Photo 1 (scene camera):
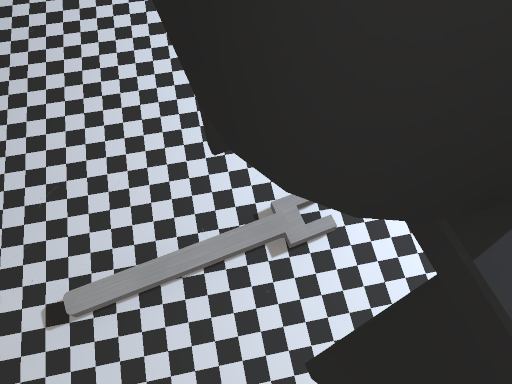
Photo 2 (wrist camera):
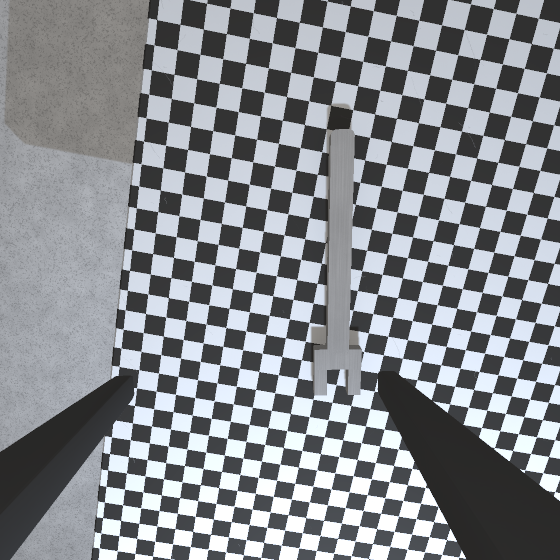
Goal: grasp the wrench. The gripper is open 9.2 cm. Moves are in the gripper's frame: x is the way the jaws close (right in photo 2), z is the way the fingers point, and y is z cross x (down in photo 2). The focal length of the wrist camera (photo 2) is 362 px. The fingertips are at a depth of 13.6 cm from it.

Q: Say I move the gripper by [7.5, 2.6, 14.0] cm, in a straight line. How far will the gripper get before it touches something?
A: All the way

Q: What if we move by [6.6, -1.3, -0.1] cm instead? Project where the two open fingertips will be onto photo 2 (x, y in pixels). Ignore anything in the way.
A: [307, 349] and [558, 345]

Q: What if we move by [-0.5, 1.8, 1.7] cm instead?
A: [140, 406] and [353, 403]

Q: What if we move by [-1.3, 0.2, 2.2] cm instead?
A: [123, 365] and [333, 362]

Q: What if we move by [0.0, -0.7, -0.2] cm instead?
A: [129, 369] and [379, 365]

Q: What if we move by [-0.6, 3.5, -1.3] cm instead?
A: [111, 491] and [367, 487]

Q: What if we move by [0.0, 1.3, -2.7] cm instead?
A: [102, 464] and [400, 459]

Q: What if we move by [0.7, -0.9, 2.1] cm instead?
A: [167, 342] and [381, 338]

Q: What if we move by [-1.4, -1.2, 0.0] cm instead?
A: [91, 356] and [340, 351]
